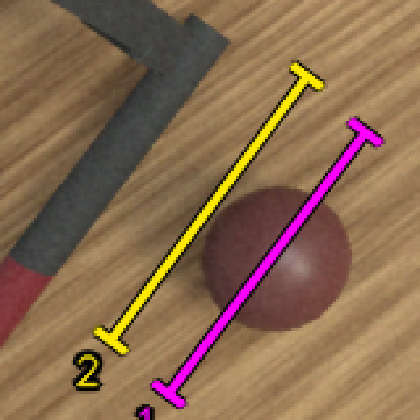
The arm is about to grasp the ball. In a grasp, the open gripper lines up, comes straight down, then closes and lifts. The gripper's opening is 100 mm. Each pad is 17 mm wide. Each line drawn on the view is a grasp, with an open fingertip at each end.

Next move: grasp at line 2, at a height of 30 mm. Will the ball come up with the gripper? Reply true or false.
false
